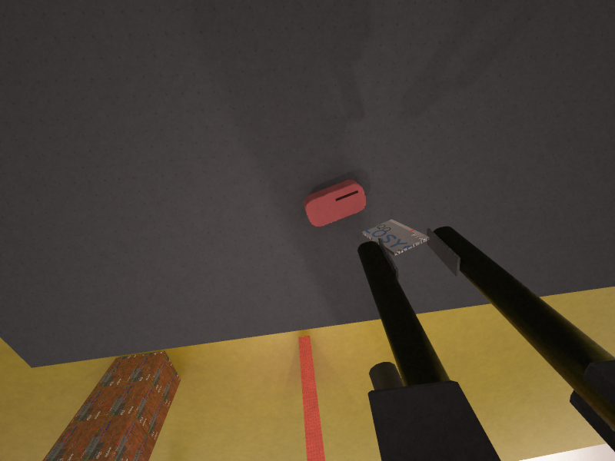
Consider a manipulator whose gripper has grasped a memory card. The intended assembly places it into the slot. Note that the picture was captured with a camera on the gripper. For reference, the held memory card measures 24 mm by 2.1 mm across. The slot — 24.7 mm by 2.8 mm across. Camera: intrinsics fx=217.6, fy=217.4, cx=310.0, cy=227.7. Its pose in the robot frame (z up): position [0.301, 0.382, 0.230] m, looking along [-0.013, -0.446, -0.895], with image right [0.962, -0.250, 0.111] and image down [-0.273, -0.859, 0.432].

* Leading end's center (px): (377, 226)
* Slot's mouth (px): (346, 195)
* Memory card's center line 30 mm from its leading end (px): (409, 244)
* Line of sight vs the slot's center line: 23 degrees
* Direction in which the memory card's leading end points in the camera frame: [-0.35, -0.35, 0.87]
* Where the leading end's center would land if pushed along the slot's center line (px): (346, 192)
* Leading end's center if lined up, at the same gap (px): (377, 231)

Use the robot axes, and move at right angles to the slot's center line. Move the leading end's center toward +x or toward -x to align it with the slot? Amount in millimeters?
0 mm

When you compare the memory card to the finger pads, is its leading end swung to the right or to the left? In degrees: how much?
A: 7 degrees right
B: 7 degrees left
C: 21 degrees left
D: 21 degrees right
C

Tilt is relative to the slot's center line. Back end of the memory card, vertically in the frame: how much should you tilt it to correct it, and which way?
4°, down

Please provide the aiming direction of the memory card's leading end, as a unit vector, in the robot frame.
[-0.25, 0.00, -0.97]

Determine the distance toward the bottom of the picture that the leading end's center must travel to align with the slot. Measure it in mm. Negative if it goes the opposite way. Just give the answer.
4

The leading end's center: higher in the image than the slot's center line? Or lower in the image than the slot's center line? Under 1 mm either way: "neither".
Higher

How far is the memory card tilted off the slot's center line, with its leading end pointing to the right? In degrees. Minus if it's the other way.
-14

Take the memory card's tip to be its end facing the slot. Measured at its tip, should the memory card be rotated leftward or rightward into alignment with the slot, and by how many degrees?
Rightward, 14°

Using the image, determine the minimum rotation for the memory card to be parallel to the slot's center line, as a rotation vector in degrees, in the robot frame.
[0, -14, 0]

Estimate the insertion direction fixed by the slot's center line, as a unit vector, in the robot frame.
[0.00, 0.00, -1.00]

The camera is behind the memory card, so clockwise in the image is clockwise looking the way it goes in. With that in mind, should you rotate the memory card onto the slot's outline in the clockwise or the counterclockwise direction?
Rotate it in the counterclockwise direction.
